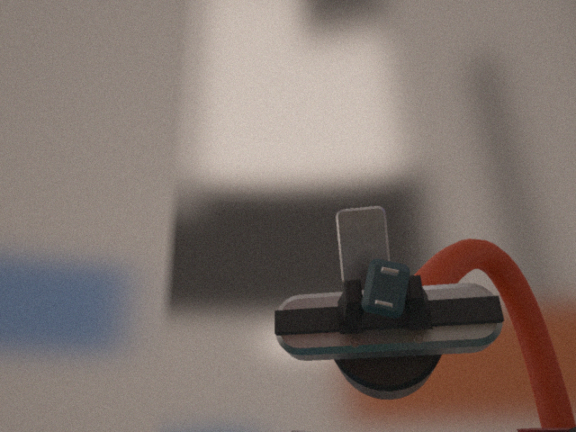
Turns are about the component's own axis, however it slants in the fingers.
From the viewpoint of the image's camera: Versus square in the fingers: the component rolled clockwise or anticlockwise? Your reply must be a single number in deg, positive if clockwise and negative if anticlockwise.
17
